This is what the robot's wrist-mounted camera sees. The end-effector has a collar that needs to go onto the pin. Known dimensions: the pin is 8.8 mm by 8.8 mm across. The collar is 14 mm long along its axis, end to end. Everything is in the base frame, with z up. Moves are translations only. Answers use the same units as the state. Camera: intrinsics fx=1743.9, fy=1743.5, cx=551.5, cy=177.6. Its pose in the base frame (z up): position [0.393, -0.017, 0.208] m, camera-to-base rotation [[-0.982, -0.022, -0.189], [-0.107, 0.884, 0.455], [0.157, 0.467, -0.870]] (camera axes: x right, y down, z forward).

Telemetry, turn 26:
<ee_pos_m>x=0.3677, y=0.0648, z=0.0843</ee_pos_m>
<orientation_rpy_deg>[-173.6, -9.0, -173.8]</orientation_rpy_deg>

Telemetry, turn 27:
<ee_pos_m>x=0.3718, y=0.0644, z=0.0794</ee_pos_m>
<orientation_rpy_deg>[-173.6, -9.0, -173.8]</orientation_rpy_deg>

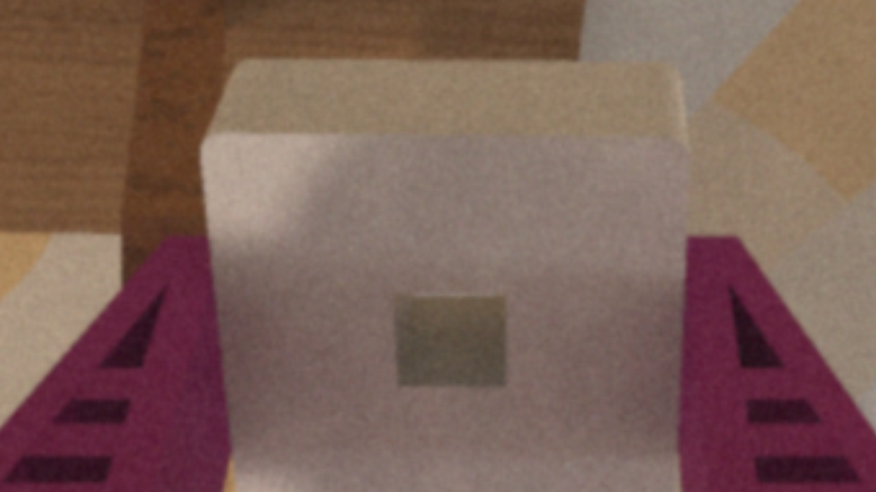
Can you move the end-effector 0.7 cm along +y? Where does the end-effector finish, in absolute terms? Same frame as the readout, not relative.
x=0.3718, y=0.0714, z=0.0794

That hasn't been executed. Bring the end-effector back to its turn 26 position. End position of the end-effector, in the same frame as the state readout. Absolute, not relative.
x=0.3677, y=0.0648, z=0.0843
